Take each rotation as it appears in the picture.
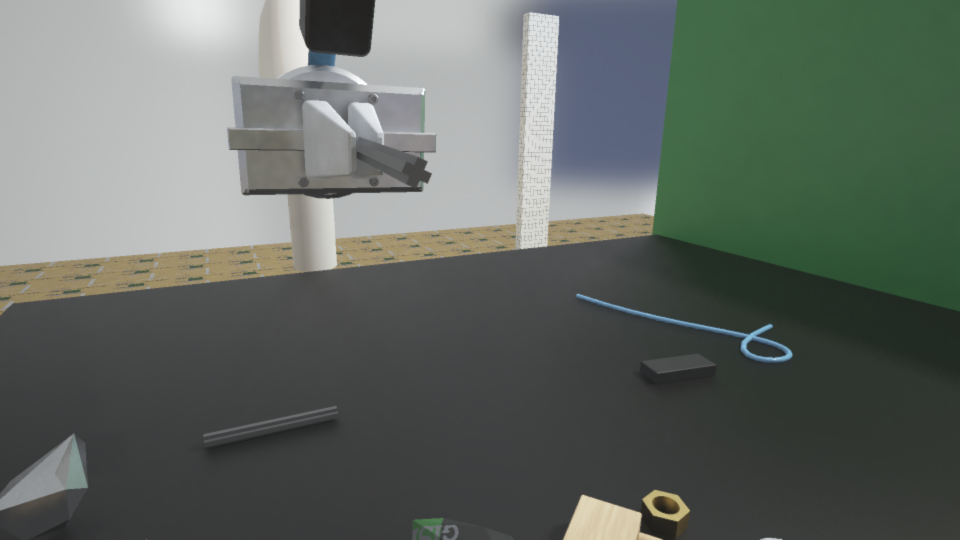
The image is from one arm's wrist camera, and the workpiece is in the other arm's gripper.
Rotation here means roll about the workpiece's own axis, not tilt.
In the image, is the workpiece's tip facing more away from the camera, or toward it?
Toward

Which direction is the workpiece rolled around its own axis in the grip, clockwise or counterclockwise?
Clockwise
